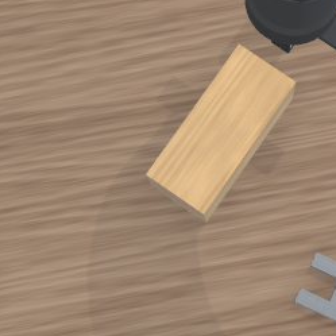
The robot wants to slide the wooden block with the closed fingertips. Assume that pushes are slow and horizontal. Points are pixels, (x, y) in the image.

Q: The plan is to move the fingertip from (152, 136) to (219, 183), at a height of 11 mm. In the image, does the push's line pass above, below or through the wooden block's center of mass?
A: Below it

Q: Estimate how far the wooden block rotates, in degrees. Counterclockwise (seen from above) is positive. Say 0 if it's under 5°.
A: 44
